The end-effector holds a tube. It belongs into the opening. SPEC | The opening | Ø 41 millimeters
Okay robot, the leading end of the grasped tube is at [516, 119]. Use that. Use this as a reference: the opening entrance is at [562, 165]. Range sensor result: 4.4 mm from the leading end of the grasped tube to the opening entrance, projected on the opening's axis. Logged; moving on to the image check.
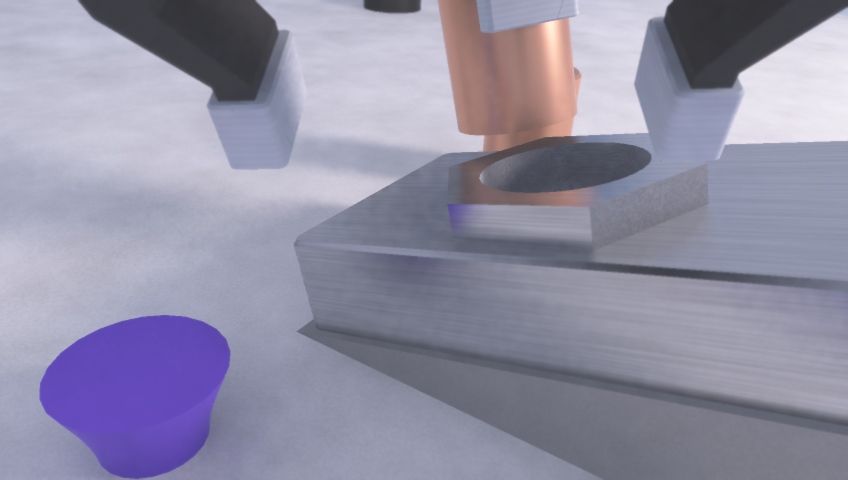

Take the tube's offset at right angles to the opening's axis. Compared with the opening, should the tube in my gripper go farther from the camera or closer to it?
It should go closer to the camera.

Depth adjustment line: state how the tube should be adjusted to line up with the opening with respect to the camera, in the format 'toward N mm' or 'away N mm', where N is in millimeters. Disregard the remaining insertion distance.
toward 42.5 mm

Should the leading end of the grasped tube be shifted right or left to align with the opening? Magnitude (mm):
10.7 mm right

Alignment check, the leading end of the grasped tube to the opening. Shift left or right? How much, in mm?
10.7 mm right
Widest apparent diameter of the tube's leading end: 121 px
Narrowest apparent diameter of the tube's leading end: 23 px
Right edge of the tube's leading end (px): [577, 110]
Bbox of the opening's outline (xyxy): [480, 142, 651, 192]
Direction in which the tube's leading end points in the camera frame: [0.18, 0.92, 0.35]
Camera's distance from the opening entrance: 15.8 cm
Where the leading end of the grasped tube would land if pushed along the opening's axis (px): [518, 133]
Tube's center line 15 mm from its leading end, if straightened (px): [510, 70]
